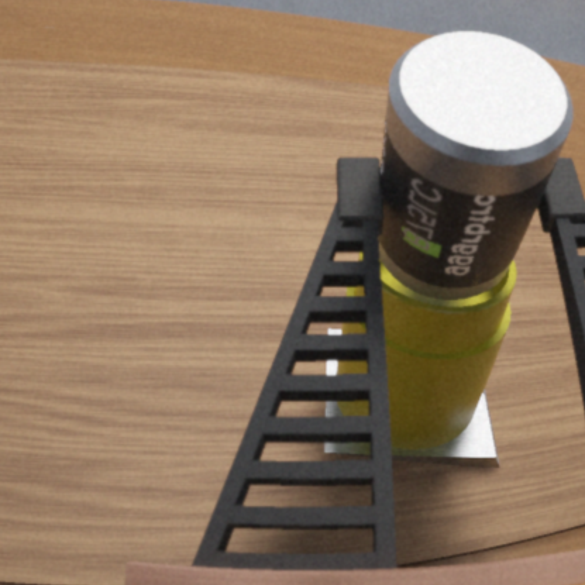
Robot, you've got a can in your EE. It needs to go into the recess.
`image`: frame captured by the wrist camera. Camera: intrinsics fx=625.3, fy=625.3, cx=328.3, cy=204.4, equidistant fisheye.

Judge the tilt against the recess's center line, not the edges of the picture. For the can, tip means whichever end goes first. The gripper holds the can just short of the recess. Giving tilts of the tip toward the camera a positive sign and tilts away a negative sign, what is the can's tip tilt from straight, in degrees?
-20.8°
